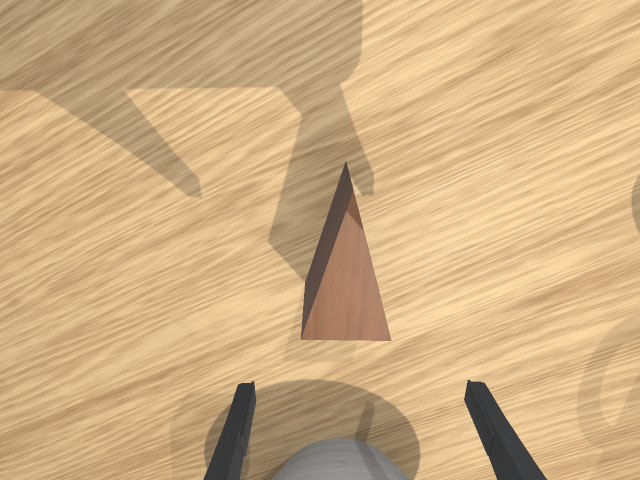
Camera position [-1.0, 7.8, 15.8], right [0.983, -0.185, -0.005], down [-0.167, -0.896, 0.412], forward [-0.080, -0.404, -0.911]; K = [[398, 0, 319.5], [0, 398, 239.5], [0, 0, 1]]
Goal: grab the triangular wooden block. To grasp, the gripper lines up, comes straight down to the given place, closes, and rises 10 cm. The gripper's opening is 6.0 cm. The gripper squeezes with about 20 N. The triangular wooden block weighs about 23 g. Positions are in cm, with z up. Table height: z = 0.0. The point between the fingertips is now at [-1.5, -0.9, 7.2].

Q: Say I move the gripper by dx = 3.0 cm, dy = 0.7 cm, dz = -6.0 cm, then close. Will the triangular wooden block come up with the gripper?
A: No.
